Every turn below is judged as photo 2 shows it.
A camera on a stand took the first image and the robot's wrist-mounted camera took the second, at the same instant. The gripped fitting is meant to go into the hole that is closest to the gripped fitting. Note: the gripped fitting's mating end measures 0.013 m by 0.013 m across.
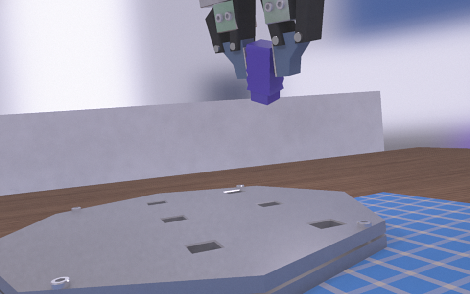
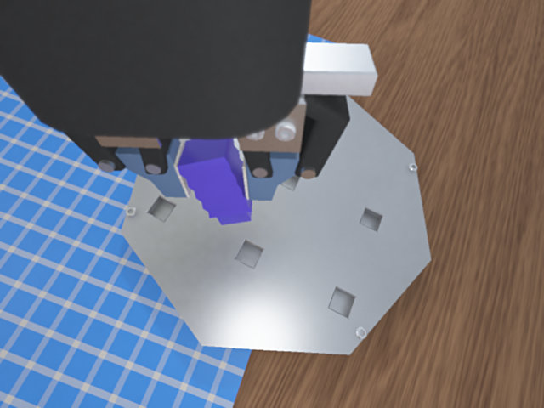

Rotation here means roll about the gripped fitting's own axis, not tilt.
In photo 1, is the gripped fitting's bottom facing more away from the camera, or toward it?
away
